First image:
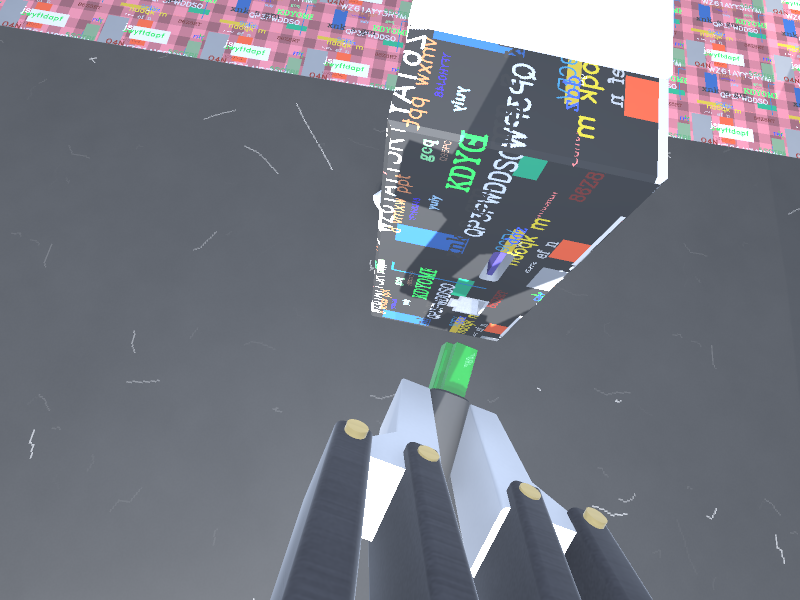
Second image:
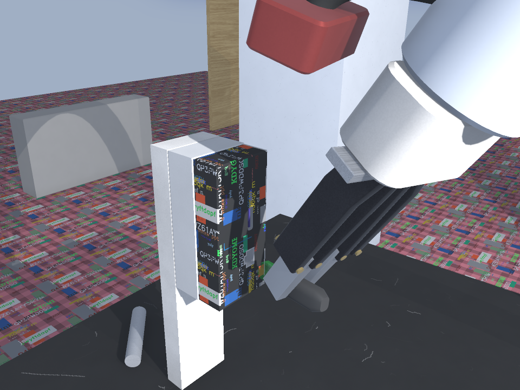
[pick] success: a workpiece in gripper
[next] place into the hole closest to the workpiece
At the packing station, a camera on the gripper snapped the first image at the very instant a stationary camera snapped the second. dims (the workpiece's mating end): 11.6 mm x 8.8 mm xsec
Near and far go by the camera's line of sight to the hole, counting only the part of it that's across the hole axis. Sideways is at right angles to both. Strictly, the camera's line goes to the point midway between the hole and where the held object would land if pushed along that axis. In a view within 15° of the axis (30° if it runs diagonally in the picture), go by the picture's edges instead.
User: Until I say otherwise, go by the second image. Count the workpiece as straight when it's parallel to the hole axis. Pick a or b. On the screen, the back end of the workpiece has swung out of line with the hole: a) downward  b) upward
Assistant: a

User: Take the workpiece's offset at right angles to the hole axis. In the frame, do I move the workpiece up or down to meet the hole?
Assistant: up

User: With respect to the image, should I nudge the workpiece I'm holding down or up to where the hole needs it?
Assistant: up

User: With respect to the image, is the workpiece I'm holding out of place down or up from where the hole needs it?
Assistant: down

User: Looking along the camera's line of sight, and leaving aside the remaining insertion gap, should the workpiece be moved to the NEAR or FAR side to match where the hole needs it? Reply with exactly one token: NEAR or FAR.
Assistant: NEAR

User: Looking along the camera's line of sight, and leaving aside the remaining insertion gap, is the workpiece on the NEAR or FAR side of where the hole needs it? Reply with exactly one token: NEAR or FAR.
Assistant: FAR

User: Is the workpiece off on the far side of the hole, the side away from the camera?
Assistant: Yes

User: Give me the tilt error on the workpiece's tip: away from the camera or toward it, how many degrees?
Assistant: Away from the camera, 7.3°

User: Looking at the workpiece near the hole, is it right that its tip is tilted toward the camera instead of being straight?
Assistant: No

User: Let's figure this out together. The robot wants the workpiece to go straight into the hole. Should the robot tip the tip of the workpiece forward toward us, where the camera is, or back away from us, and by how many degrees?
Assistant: Forward toward us, 7.3 degrees.

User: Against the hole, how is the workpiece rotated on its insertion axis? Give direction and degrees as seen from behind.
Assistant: Clockwise 7.9°

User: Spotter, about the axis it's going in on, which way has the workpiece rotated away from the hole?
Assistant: Clockwise

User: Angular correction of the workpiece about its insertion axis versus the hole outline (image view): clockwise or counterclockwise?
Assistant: counterclockwise
